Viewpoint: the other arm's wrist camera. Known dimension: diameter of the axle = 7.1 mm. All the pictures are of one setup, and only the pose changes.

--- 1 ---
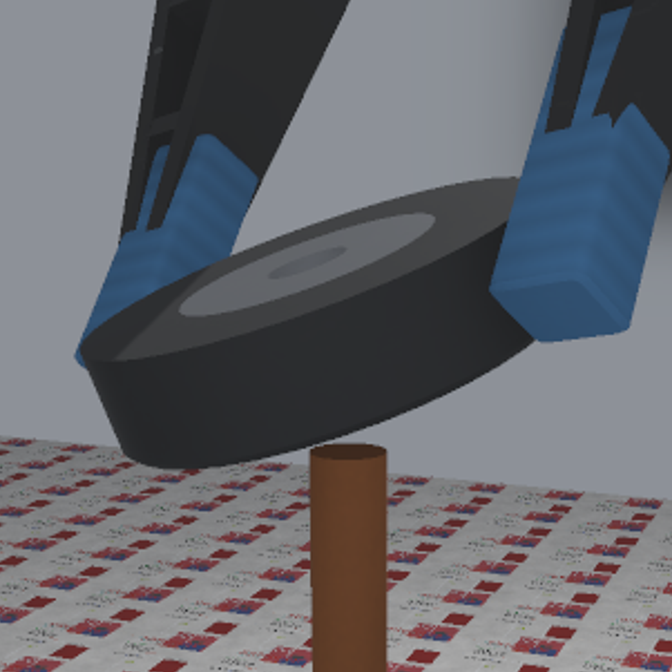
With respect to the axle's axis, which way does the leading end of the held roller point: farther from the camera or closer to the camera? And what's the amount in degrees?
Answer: 5° farther
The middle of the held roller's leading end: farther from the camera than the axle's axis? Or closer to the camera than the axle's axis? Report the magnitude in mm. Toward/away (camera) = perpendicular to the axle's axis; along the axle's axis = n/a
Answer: 3 mm farther
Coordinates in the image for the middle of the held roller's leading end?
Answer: (344, 368)
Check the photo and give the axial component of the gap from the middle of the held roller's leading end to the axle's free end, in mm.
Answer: 7

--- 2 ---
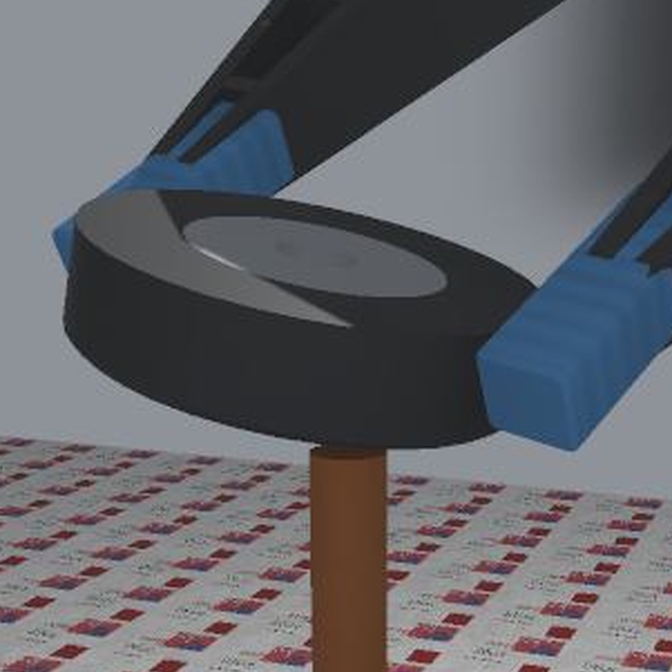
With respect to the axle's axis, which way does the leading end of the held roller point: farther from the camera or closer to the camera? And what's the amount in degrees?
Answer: 9° farther
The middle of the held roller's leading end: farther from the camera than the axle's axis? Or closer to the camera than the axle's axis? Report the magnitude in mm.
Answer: 5 mm farther
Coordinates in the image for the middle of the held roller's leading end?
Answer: (296, 360)
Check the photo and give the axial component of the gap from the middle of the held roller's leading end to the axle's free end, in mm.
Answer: 7

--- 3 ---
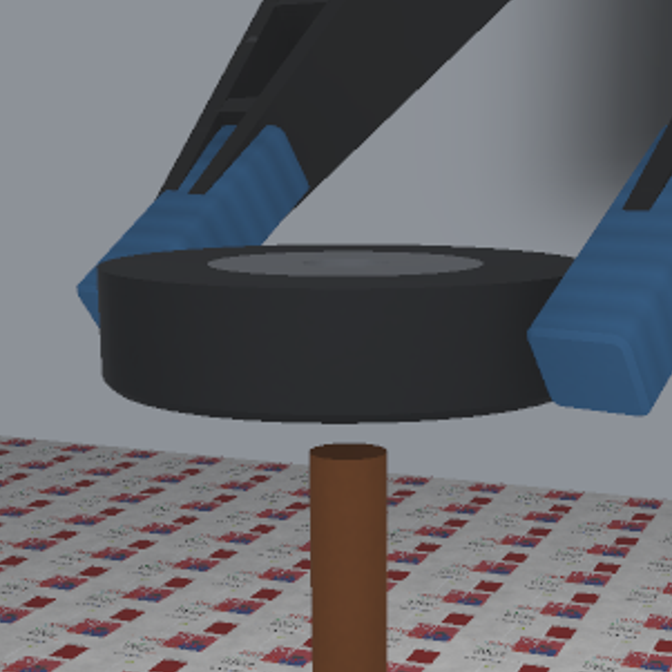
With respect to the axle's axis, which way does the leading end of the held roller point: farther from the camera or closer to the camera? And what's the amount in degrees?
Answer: 0°
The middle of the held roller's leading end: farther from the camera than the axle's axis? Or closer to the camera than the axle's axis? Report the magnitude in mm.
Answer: 0 mm
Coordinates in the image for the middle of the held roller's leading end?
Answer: (346, 378)
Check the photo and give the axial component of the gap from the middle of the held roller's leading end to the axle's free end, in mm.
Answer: 7

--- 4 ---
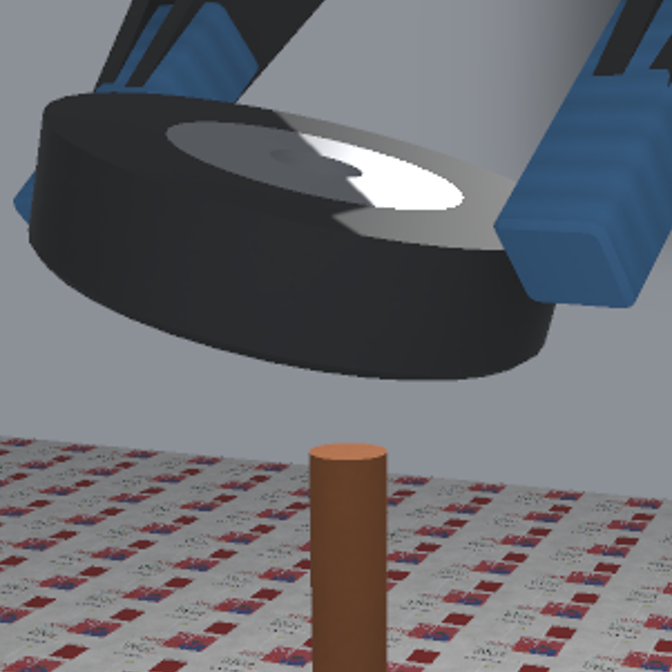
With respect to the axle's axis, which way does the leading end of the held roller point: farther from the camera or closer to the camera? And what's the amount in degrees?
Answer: 10° farther
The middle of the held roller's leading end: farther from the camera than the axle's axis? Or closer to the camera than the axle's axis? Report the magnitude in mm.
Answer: 7 mm closer
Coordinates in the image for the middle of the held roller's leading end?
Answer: (291, 285)
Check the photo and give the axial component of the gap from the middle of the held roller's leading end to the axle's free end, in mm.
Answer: 16

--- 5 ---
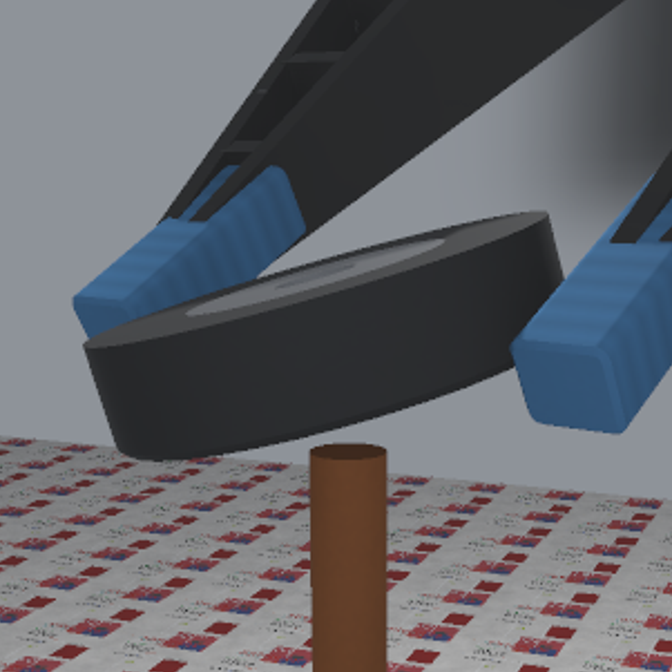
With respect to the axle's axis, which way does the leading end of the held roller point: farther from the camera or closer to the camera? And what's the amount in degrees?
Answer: 1° closer
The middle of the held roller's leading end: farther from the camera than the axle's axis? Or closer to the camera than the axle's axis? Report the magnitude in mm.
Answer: 2 mm farther
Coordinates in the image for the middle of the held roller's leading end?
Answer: (346, 385)
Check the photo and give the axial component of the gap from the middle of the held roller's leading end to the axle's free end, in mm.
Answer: 6
